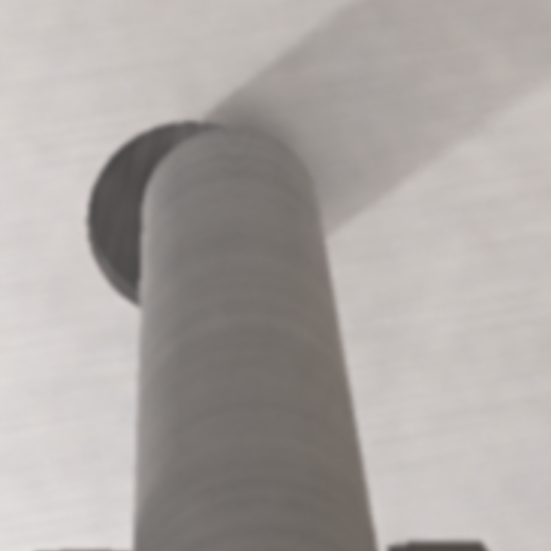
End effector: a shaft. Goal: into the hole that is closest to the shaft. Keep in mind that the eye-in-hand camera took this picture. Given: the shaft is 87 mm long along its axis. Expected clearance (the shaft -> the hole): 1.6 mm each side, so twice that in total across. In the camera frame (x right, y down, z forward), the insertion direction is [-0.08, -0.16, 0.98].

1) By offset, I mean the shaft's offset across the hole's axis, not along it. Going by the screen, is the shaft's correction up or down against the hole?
The correction is down on the screen.

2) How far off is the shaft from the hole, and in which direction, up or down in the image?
1.6 mm up

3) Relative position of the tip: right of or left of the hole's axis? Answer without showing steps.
right

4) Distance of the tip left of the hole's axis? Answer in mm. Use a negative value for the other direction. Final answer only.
-4.0

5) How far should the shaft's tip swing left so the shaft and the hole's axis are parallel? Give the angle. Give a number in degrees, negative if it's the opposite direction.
-1

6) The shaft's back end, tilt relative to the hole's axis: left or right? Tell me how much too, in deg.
right, 1 deg

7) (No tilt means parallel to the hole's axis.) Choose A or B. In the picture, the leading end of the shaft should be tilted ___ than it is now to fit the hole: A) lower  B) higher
A

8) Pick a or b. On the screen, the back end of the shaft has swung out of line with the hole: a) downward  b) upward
a

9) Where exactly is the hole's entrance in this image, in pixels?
(190, 221)

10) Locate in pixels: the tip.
(231, 210)

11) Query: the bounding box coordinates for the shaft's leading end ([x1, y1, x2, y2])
[143, 128, 318, 291]

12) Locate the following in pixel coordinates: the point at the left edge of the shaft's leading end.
(143, 213)

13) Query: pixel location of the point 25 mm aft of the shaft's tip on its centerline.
(238, 318)

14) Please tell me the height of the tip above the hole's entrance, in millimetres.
2.3 mm

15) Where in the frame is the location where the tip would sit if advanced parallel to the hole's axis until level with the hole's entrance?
(231, 204)

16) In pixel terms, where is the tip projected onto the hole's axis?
(189, 227)
